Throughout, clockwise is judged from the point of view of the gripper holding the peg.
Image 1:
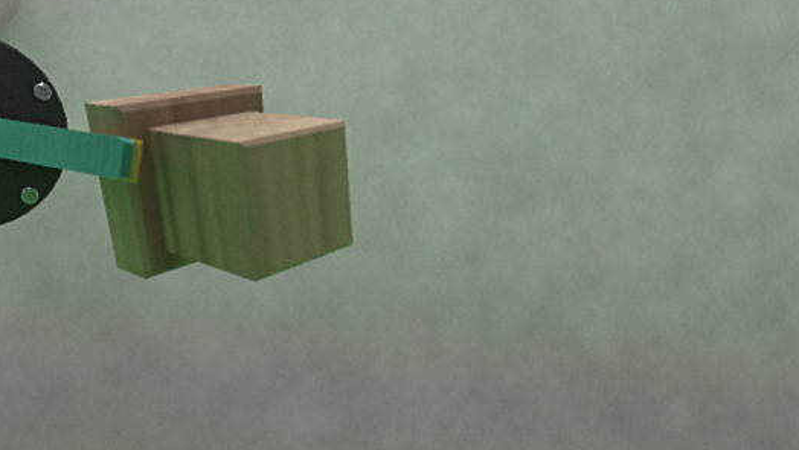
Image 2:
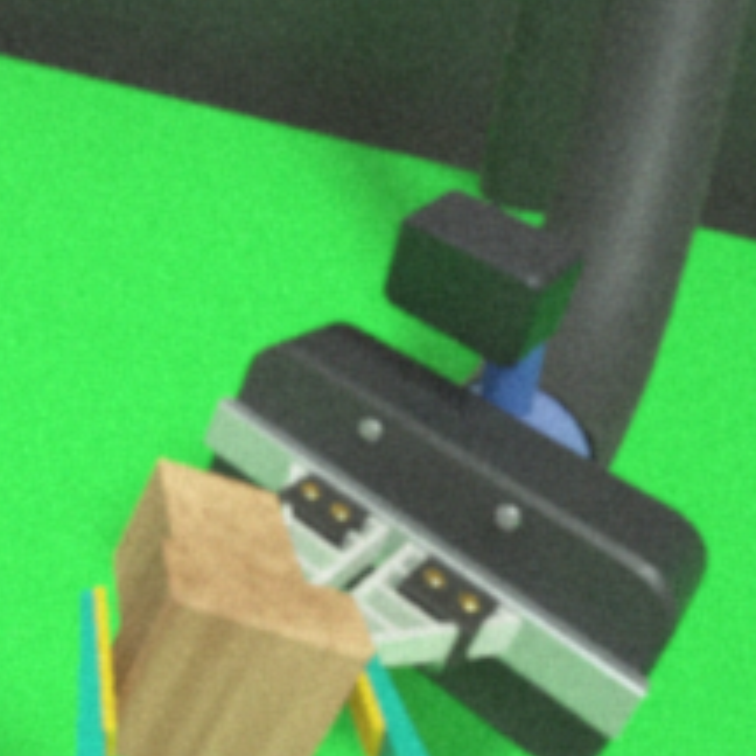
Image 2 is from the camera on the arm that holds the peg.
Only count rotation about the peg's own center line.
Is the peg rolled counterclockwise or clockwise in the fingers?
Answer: Clockwise
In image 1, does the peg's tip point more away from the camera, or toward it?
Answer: Toward
